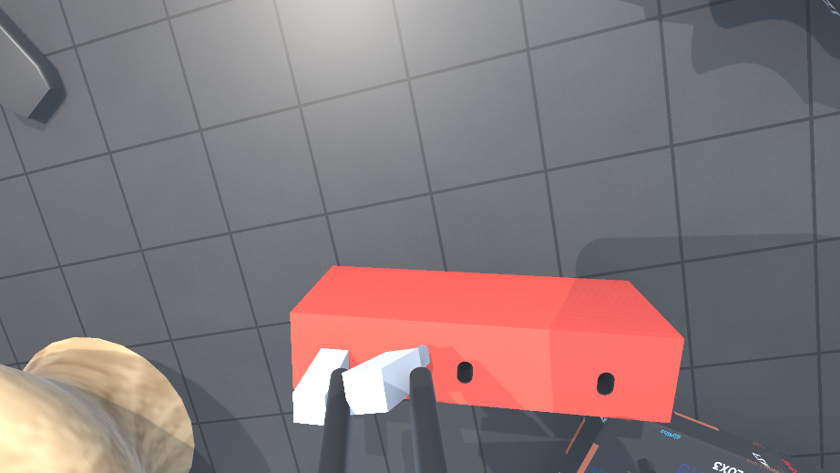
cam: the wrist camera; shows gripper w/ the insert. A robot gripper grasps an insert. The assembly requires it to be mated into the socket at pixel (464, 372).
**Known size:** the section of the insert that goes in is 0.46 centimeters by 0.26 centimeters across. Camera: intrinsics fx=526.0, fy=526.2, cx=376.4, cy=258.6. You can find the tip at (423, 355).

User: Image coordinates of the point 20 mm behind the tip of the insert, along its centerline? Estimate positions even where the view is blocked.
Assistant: (395, 372)

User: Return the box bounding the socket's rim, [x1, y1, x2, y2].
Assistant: [457, 362, 472, 382]

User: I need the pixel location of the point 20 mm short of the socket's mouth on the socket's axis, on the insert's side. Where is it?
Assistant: (464, 419)

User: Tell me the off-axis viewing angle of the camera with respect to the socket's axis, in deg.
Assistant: 27°

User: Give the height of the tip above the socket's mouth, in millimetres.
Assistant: 5 mm

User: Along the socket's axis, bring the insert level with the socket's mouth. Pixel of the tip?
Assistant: (425, 345)

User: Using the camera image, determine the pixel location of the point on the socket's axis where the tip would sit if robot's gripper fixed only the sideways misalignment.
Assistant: (464, 383)

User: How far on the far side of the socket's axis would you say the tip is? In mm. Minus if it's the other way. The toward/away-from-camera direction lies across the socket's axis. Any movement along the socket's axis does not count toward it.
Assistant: -6

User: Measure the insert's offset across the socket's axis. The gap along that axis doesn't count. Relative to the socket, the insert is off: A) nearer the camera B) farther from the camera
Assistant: A

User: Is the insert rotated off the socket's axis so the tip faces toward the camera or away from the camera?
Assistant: Away

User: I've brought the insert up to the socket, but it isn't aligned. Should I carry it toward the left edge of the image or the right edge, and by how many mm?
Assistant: The right edge, 10 mm

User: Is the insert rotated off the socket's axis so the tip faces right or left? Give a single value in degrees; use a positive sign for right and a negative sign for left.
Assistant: +12

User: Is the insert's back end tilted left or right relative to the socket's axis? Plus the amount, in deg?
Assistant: Left, 12°

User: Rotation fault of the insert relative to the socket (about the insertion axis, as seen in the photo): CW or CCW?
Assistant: CCW

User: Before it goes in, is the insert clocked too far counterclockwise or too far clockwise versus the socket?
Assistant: counterclockwise

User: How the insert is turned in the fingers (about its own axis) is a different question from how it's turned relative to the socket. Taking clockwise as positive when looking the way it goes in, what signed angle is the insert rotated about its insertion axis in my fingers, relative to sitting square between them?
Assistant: -9°
